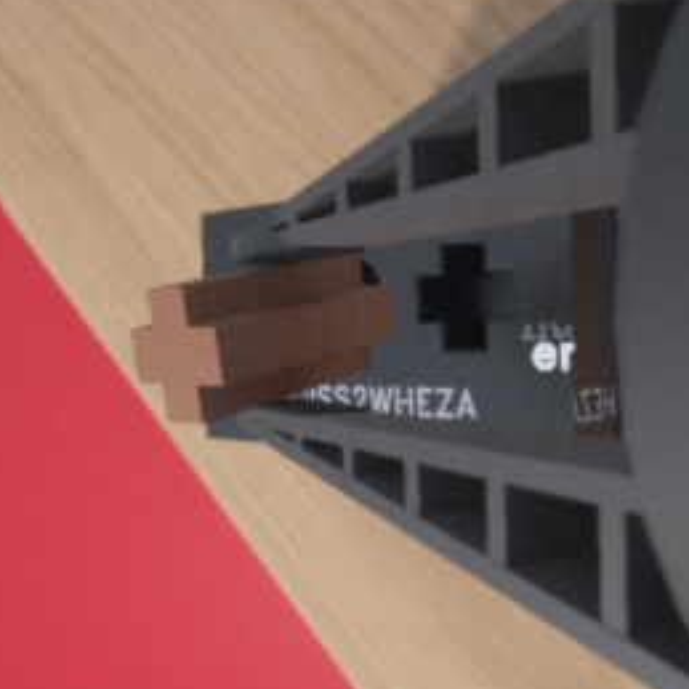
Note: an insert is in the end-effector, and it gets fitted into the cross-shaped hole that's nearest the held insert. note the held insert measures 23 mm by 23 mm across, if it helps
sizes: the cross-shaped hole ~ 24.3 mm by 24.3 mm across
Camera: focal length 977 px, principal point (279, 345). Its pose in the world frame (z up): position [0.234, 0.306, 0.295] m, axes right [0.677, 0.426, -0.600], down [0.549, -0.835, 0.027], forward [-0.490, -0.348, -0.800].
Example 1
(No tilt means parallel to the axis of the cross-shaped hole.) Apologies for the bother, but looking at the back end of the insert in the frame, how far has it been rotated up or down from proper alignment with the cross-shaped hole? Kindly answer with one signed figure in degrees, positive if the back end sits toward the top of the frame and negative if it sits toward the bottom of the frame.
-10°
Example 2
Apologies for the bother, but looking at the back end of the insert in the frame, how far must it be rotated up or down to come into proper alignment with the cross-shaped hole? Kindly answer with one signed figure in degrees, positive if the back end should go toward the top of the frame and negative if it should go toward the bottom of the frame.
+10°
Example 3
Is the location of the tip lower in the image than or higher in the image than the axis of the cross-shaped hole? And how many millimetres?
lower, 3 mm
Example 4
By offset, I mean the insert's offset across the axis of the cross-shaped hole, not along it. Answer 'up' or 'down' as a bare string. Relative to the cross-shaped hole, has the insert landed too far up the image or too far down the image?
down
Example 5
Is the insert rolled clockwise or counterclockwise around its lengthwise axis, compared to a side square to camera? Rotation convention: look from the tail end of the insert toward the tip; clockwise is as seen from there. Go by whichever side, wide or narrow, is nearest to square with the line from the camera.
clockwise
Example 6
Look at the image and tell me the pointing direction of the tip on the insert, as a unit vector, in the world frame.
[0.05, 0.23, -0.97]
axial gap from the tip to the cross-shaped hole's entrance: 39 mm
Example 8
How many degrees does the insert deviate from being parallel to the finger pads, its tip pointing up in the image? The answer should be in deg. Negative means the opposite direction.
10
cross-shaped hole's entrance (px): (463, 296)
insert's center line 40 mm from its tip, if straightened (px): (196, 312)
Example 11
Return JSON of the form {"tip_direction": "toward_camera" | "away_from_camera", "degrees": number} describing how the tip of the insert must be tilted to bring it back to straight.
{"tip_direction": "away_from_camera", "degrees": 3}
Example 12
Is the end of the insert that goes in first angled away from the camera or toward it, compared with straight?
toward
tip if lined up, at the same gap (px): (354, 294)
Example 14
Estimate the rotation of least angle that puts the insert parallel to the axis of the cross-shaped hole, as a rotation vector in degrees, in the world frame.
[-10, -2, -1]
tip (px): (347, 311)
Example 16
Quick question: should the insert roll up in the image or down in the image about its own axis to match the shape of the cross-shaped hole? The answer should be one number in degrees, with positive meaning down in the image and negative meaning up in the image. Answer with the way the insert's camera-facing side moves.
0
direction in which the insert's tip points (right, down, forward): [0.71, -0.20, 0.67]
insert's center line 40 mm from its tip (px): (189, 352)
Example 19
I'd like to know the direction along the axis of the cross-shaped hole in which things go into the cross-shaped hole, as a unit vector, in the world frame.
[0.09, 0.06, -0.99]
